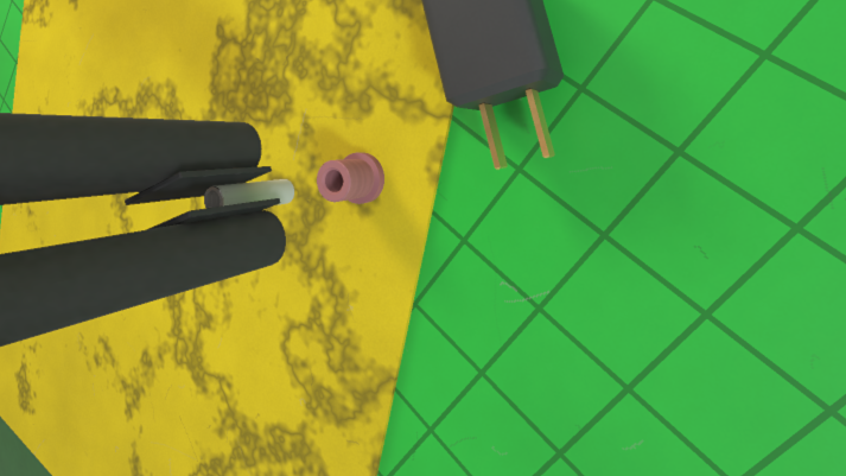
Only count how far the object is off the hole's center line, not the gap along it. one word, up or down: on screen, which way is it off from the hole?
down

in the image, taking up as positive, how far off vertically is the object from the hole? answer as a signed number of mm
-1.2 mm

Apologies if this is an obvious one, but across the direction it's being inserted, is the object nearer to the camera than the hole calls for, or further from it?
nearer

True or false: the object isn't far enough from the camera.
True
